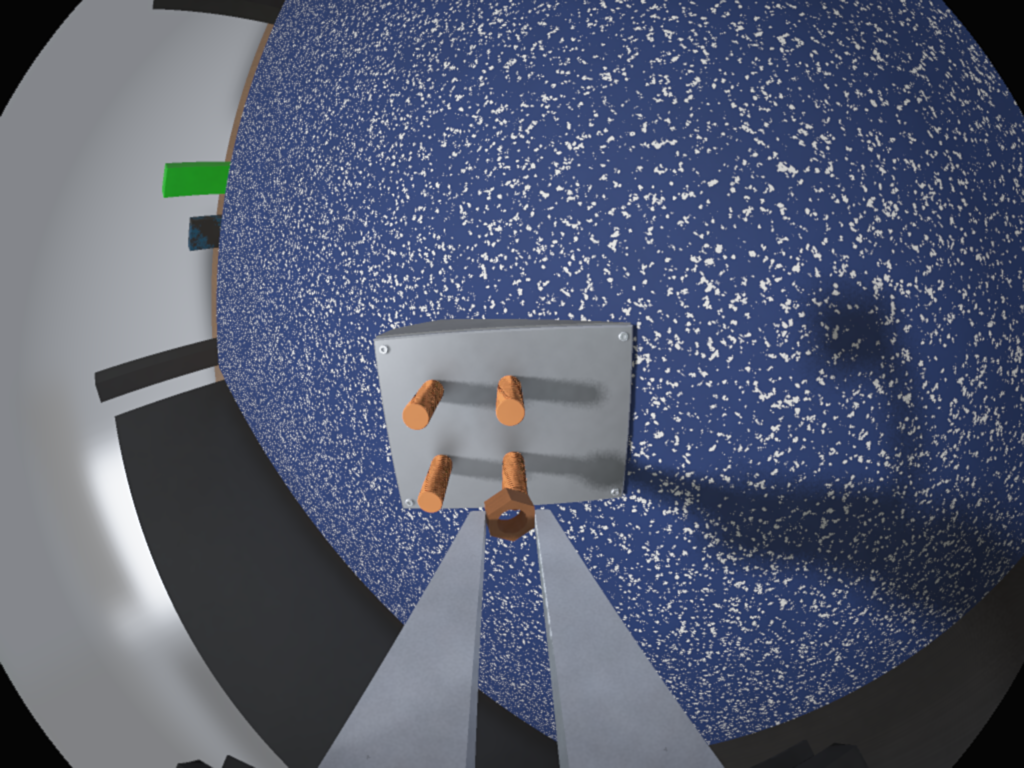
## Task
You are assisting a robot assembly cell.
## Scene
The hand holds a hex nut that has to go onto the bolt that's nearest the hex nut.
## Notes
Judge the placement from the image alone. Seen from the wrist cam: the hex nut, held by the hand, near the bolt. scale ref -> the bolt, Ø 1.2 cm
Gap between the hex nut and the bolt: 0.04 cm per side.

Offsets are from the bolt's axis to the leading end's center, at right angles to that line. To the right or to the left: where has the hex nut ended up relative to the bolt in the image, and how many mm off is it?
To the left, 4 mm
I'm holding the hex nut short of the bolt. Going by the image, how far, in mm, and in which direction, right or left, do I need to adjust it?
4 mm, right
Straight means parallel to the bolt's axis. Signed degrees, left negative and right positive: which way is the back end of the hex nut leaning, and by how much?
+13°
